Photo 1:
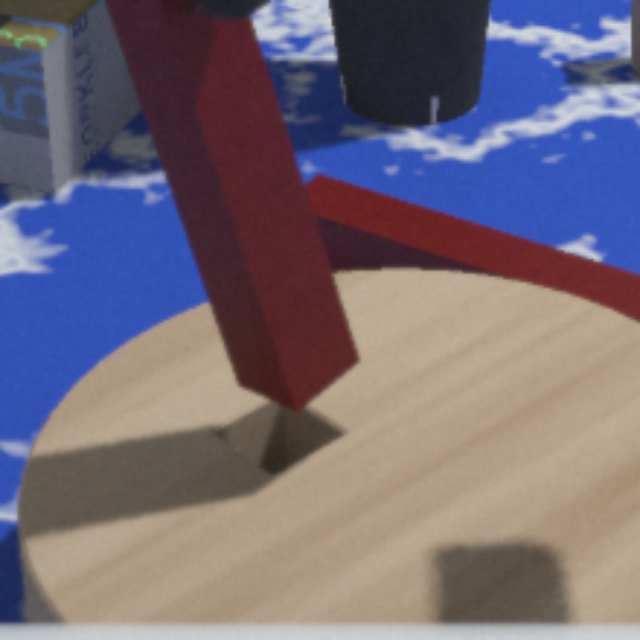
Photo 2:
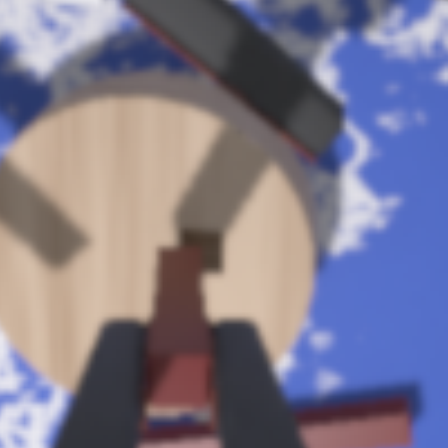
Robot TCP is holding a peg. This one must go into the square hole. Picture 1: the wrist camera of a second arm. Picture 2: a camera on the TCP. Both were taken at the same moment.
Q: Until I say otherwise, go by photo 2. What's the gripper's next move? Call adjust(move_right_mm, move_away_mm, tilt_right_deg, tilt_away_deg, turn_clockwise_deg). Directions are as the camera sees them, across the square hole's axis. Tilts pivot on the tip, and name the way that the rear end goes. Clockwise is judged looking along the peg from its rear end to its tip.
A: adjust(2.7, -1.2, -5, 12, 2)
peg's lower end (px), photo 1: [300, 376]
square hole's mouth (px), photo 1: [278, 431]
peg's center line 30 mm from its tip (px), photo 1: [203, 87]
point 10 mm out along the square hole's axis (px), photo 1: [273, 338]
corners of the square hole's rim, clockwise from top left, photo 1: [211, 430], [282, 391], [345, 431], [273, 472]
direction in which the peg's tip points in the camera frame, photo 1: [0.28, 0.88, 0.39]
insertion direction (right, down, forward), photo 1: [0.05, 0.91, 0.40]
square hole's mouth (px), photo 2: [200, 252]
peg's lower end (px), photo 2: [179, 268]
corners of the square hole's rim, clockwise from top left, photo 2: [178, 229], [224, 232], [222, 274], [177, 271]
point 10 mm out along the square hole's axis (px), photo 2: [193, 273]
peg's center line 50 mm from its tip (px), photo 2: [179, 351]
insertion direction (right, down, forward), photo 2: [0.15, -0.43, 0.89]
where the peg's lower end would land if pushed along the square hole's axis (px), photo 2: [185, 252]
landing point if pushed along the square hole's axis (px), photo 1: [303, 443]
